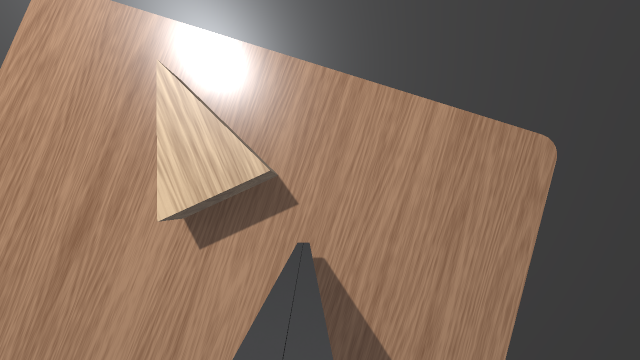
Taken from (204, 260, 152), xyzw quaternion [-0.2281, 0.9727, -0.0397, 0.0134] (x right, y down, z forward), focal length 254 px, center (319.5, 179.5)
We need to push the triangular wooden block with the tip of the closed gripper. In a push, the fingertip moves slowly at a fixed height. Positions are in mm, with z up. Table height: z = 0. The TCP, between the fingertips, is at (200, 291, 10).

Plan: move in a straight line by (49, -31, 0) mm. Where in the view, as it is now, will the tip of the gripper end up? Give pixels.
(251, 165)

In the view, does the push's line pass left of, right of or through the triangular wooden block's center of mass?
Right of it

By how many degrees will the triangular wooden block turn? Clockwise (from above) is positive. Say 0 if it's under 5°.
-17
